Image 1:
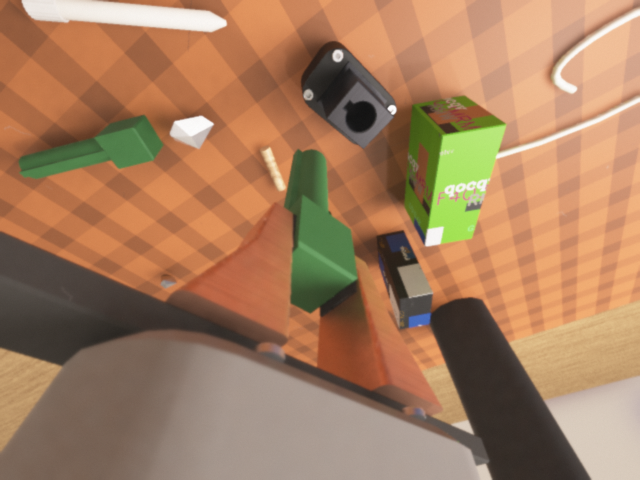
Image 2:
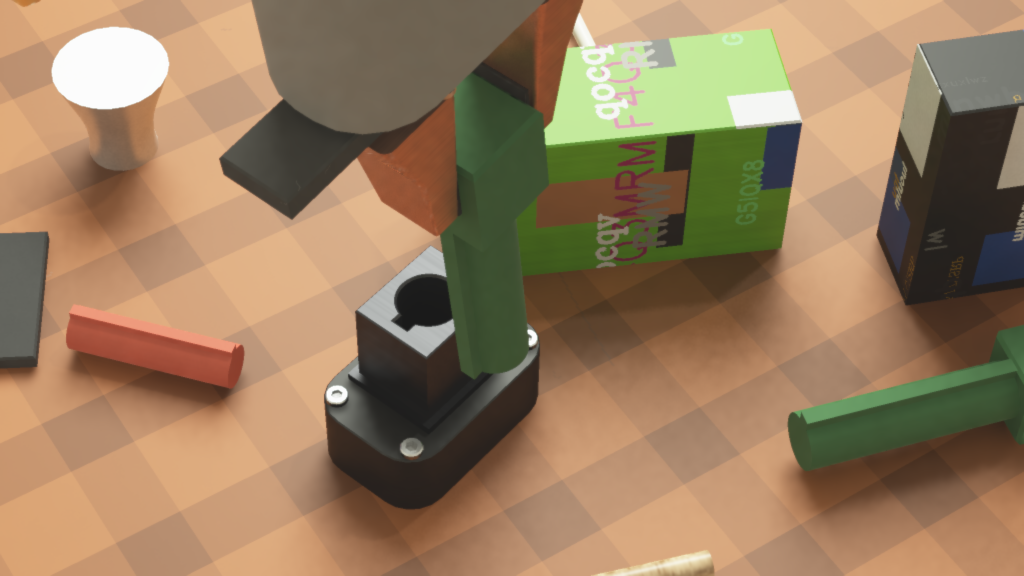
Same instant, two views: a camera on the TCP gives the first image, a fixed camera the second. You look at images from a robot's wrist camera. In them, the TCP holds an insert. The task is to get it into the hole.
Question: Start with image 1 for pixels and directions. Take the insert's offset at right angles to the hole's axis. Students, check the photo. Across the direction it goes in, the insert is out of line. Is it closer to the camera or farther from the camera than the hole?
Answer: Farther

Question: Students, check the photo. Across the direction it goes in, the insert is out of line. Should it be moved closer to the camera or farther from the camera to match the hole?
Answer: Closer
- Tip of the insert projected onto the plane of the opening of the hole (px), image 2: x=495, y=389
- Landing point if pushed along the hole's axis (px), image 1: x=309, y=149
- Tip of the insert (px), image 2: x=496, y=345
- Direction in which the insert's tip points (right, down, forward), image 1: [0.00, -0.62, 0.78]

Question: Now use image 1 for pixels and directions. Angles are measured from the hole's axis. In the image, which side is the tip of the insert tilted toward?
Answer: Right
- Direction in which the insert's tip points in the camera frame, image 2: [0.06, 0.56, 0.82]
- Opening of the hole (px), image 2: x=428, y=299
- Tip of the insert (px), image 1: x=311, y=163
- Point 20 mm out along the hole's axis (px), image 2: x=427, y=247

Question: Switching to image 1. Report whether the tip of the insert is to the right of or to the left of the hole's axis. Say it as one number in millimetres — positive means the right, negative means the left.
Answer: -32.0
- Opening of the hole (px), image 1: x=360, y=117

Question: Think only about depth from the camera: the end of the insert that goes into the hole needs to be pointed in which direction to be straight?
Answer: Toward the camera

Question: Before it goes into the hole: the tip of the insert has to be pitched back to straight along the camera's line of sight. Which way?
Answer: Toward the lens
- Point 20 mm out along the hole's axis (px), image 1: x=369, y=133
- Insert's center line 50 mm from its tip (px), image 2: x=479, y=220
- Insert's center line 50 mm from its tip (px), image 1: x=308, y=217

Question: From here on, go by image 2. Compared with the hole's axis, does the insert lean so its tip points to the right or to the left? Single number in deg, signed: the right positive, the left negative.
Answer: +5

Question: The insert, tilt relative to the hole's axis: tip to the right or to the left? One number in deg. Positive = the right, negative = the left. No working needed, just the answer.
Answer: +5

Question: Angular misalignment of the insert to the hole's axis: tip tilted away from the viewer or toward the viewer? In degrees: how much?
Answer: Away, 6 degrees

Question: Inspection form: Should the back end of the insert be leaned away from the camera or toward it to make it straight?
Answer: The back end should be leaned 6° away from the camera.

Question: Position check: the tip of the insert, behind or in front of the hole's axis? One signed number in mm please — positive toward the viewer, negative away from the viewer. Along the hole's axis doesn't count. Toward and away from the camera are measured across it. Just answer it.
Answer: +28.2

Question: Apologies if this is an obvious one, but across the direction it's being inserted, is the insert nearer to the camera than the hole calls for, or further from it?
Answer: nearer
